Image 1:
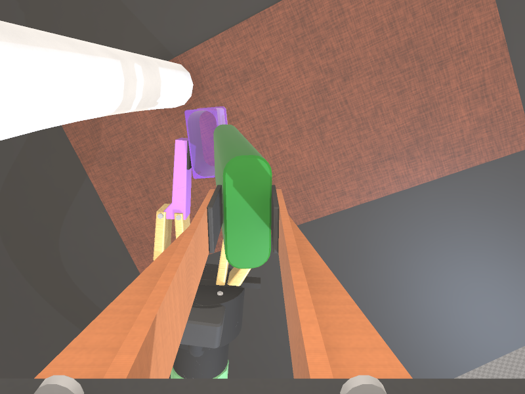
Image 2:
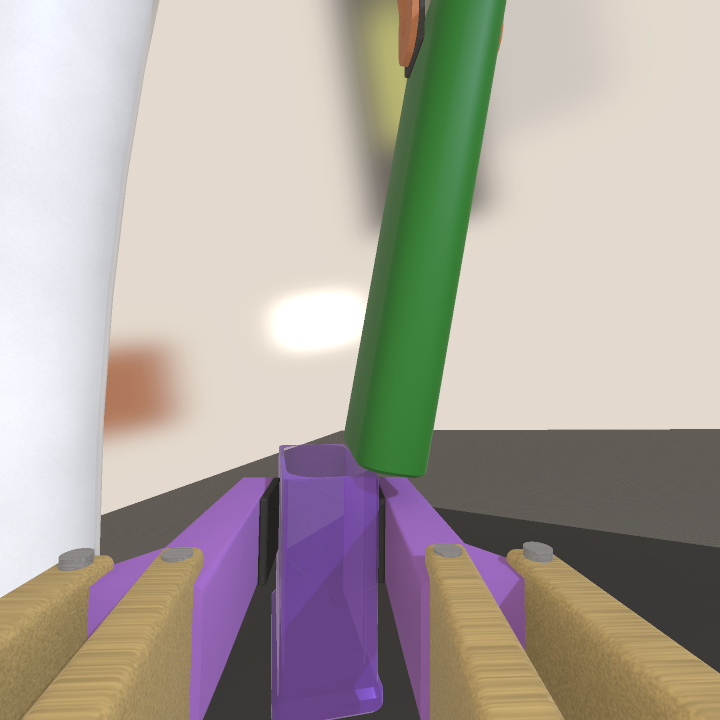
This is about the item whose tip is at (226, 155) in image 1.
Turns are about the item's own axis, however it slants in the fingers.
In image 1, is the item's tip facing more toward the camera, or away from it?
away
